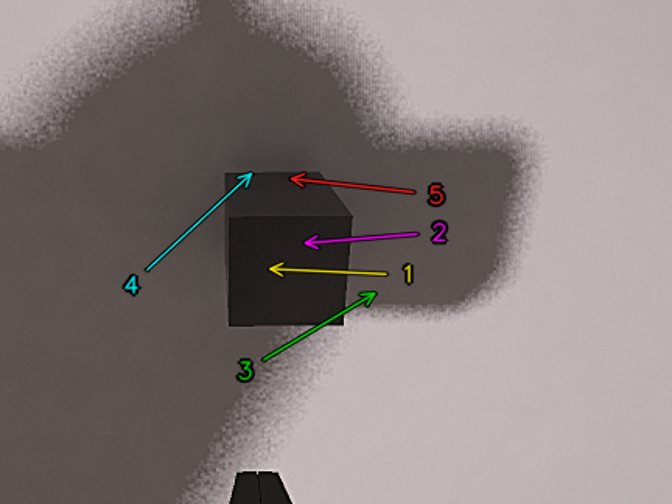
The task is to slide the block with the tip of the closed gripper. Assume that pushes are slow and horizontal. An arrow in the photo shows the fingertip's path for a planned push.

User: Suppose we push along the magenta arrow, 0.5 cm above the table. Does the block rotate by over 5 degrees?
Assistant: Yes.
